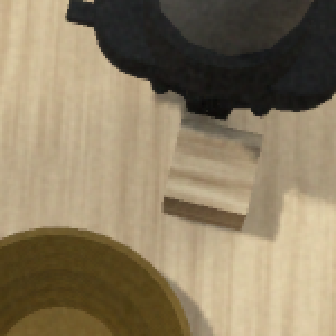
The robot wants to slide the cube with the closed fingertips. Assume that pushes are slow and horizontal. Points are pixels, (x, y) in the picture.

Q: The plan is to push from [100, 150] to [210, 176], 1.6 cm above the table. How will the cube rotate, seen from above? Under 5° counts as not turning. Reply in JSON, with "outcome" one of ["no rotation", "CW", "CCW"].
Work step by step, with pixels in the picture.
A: In the picture, it goes mostly right.
The center of mass is at [211, 175].
The push's line passes through the center of mass.
Pushing right, through the center of mass, slides it with almost no turn.
Answer: {"outcome": "no rotation"}
